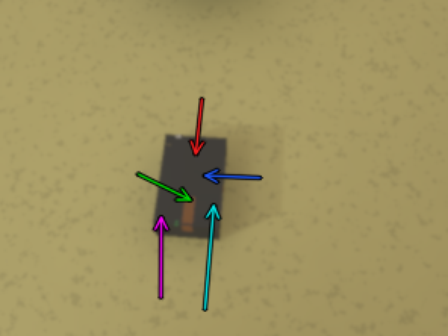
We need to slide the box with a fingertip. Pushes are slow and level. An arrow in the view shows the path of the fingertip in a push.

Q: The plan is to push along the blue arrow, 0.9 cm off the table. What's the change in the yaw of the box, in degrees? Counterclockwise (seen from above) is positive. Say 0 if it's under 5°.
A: 17
